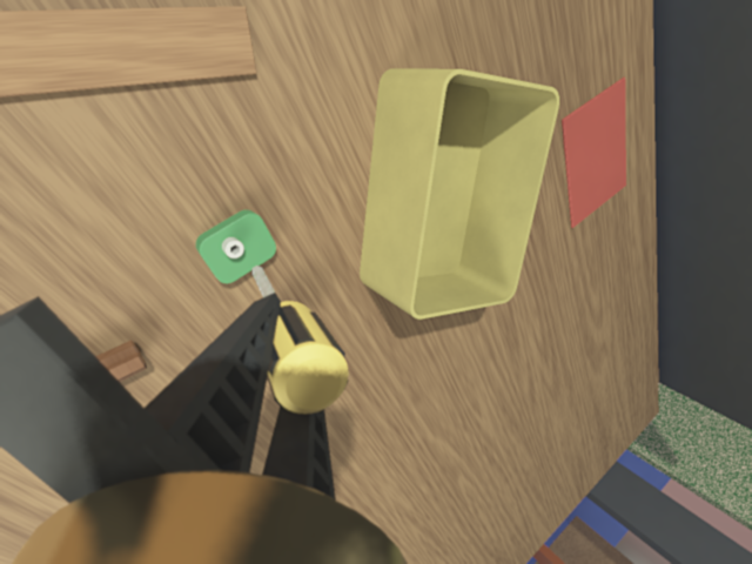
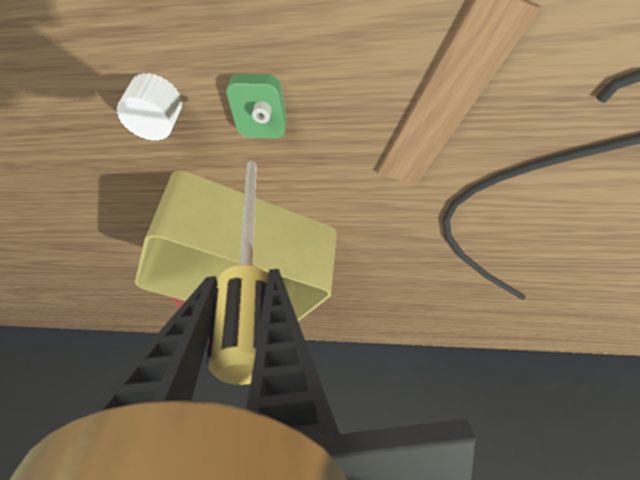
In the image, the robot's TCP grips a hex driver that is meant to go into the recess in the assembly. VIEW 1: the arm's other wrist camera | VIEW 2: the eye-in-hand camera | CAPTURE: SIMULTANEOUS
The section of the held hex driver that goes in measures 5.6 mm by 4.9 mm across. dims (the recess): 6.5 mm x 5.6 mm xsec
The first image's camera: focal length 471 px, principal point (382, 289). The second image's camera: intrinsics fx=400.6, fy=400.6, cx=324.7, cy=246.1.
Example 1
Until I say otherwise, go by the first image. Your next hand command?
Swing the hex driver's rear end 12 degrees right and 7 degrees down in the image, pivoting on its tip. Move the hex driver 2.0 mm right and 2.3 mm down in the image. Then push it straight in.

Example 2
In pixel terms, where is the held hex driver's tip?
(257, 270)

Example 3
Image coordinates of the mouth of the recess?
(235, 249)

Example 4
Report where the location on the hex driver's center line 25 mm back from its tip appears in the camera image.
(263, 284)

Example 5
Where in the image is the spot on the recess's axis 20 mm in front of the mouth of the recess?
(246, 260)

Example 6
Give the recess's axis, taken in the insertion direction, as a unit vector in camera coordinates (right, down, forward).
[-0.55, -0.36, 0.75]

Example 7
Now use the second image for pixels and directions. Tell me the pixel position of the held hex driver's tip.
(251, 164)

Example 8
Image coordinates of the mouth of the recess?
(260, 116)

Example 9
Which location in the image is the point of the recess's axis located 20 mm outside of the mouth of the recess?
(254, 138)

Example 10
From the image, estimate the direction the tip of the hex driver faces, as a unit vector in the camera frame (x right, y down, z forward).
[-0.09, -0.74, 0.67]

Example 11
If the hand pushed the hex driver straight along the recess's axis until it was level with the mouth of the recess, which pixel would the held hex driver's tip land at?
(264, 115)

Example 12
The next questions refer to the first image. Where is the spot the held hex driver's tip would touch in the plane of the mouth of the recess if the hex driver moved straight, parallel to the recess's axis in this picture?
(231, 246)

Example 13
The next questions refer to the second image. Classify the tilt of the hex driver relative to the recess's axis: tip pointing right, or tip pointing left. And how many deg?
7 degrees left

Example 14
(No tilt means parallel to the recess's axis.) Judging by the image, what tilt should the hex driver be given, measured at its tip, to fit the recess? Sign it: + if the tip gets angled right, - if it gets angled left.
7°
